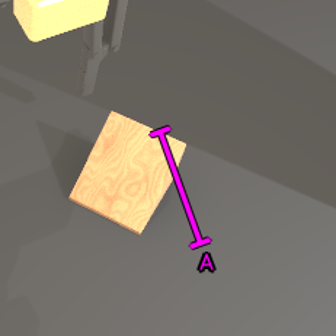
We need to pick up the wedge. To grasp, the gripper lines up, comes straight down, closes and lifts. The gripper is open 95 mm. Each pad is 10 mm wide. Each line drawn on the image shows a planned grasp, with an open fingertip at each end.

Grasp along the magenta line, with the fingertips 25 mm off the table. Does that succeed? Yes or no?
No
